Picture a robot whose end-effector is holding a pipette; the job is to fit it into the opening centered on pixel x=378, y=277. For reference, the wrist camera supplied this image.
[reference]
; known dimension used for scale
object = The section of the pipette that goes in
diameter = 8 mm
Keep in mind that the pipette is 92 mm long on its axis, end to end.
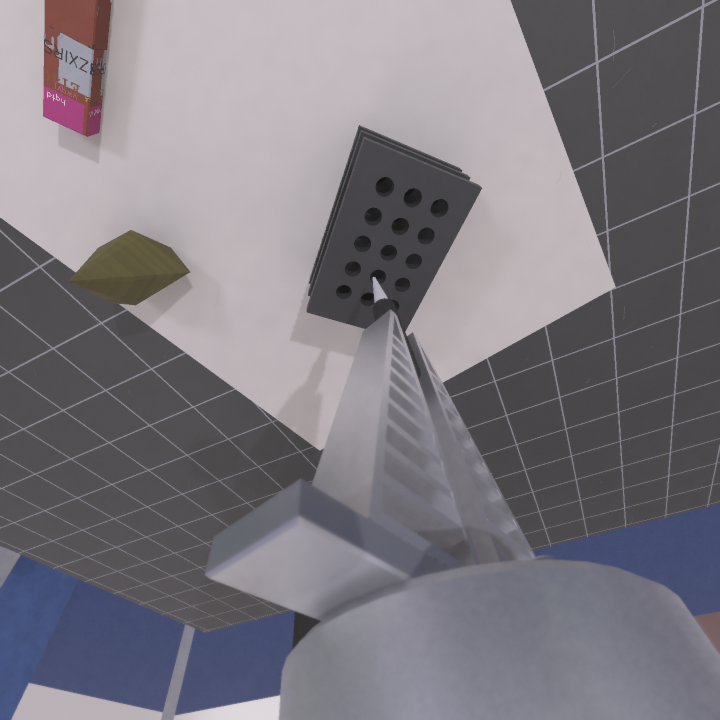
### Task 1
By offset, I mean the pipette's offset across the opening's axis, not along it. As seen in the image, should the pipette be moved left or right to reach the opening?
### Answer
Right

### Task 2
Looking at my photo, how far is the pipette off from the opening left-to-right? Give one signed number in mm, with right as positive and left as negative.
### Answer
-2 mm

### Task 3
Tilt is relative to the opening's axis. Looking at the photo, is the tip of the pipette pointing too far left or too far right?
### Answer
It's pointing too far left.

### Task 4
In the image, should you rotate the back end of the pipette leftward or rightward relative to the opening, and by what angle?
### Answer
Leftward, 3°

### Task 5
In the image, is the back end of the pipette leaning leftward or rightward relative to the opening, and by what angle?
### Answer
Rightward, 3°

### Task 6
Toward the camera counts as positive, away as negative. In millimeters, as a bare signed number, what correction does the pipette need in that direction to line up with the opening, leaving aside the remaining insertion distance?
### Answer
-5

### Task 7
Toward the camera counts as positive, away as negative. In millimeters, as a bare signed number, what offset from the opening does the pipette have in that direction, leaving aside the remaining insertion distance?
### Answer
5

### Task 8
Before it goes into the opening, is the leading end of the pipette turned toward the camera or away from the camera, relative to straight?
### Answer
away

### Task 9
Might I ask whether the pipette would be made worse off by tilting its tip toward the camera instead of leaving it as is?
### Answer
No

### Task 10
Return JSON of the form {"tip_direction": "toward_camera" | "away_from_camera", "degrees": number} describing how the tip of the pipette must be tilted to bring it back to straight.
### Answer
{"tip_direction": "toward_camera", "degrees": 5}
